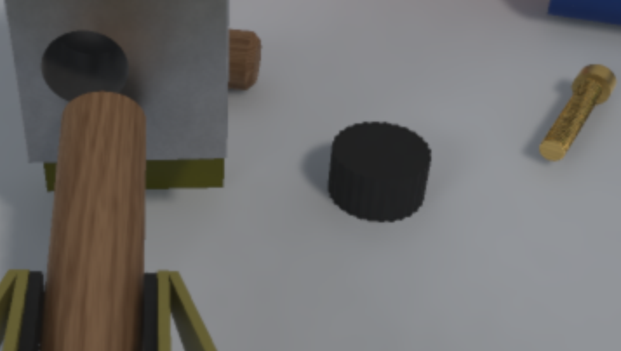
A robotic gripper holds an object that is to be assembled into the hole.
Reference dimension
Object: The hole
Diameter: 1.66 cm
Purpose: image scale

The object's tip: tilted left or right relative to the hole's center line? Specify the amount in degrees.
left, 2°
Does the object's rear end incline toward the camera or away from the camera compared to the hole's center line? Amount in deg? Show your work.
Tip at (104, 113)
30 mm back along its center line: (97, 243)
If it were straight, that would be at (95, 218)
The difference has a component of 27.2 px away from the camera
At about 4.42 px/mm, that's 27.2 / 4.42 = 6.2 mm
Its rear end leans asin(6.2 / 30) = 12° that way, so its tip points toward the camera
=> away, 12°
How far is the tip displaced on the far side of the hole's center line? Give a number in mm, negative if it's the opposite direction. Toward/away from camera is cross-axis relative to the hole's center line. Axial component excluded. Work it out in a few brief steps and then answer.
Tip at (104, 113), hole at (84, 68)
Gap along the axis ≈ 3.4 mm
Pushed straight in, it lands at (105, 103)
Its miss has a component of 32.3 px away from the camera
Scale that way ≈ 4.35 px/mm
Offset = 32.3 / 4.35 = 7.4 mm
=> +7.4
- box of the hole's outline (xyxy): [41, 30, 128, 104]
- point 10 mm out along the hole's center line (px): (81, 98)
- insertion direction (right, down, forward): [0.02, -0.60, 0.80]
